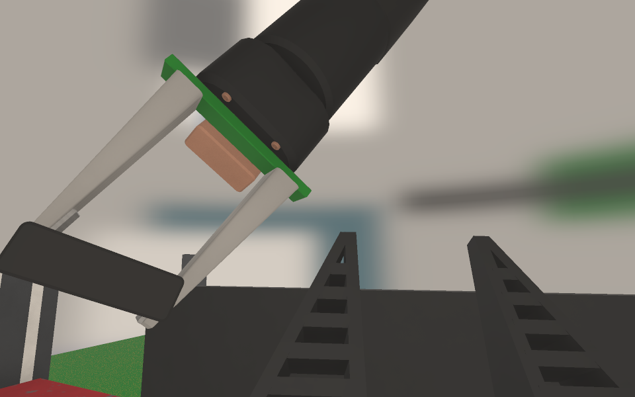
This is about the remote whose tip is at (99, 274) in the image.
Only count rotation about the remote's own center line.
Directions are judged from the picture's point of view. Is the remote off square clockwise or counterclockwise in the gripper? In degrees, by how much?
counterclockwise, 17°
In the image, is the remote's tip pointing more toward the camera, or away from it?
toward
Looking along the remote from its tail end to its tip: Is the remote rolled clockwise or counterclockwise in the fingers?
clockwise
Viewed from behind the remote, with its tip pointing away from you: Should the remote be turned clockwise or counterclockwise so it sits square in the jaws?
counterclockwise
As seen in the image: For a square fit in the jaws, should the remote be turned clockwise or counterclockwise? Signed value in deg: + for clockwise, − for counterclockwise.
17
